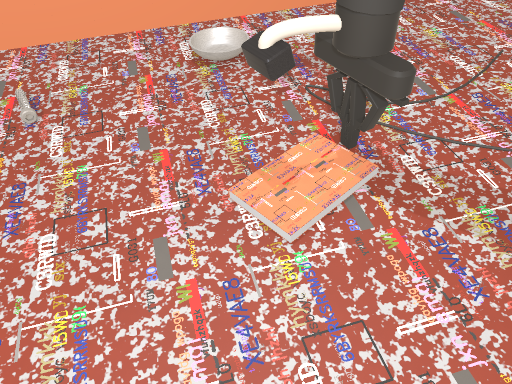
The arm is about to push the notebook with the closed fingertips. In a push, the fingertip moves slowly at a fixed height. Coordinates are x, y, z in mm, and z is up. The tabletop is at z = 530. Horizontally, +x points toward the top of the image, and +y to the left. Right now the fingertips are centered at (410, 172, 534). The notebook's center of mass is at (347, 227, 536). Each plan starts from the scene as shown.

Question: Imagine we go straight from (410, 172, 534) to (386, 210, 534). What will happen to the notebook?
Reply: It slides, and turns counterclockwise by about 5° (seen from above).

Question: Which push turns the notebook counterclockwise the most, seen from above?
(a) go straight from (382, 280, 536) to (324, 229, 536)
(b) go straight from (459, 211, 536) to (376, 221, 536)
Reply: (a)

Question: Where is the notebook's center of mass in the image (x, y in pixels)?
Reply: (304, 181)

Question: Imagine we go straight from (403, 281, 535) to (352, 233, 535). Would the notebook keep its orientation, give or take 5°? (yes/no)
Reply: yes

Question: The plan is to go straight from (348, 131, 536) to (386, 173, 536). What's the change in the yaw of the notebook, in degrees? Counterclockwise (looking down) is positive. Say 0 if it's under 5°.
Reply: 22

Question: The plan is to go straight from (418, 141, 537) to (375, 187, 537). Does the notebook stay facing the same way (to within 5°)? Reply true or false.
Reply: true

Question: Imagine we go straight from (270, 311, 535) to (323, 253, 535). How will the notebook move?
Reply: It slides along with almost no turn.
